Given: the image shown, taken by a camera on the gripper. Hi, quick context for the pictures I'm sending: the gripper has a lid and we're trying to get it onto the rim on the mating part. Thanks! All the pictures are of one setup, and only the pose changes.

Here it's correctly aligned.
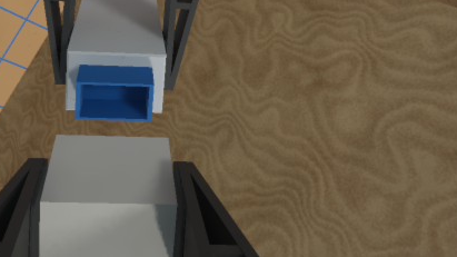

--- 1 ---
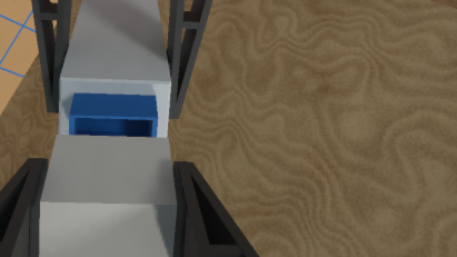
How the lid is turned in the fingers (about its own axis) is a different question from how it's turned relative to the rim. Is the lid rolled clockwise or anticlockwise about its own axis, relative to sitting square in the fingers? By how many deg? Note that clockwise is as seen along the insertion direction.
0 degrees
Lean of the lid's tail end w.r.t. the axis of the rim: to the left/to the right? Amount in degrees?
0 degrees
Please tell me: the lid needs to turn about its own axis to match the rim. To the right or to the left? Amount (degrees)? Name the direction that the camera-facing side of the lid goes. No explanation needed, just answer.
0 degrees
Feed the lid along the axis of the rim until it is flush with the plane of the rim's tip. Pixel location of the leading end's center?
(112, 137)
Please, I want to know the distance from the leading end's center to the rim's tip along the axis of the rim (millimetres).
10 mm

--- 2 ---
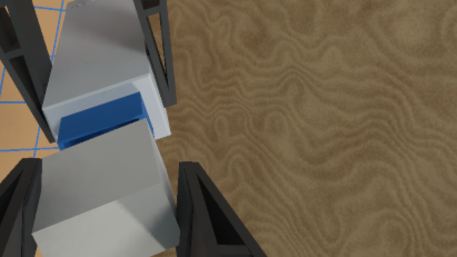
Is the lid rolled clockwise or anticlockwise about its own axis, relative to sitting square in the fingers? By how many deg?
anticlockwise, 22 degrees
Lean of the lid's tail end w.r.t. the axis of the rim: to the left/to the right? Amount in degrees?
right, 3 degrees
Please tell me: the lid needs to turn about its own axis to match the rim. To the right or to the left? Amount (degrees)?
right, 1 degree
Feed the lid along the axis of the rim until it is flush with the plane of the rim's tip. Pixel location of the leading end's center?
(104, 141)
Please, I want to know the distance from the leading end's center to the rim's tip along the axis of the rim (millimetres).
8 mm
